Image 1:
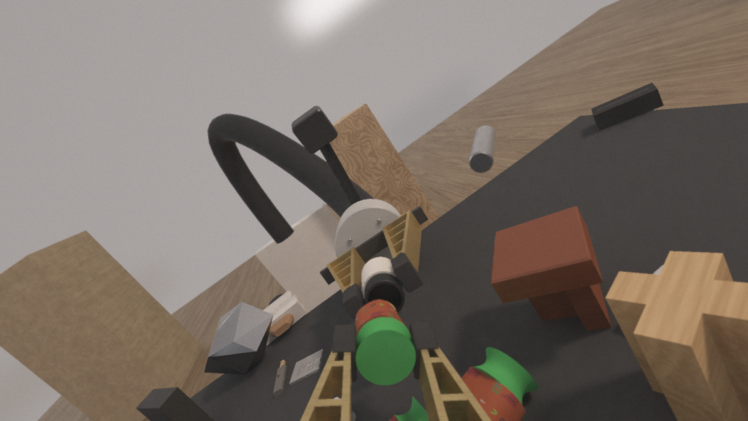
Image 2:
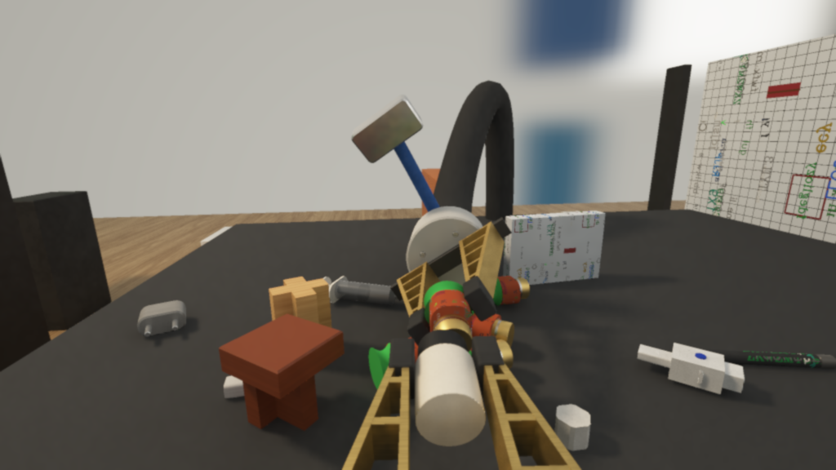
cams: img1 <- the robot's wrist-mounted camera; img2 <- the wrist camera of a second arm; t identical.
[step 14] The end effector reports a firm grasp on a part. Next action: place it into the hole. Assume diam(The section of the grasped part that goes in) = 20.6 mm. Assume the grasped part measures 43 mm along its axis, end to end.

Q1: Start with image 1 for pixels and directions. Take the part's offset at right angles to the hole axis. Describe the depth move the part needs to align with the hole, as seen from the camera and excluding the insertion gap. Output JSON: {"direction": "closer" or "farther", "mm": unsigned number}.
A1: {"direction": "closer", "mm": 5.7}
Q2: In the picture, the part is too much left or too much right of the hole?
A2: Too much left
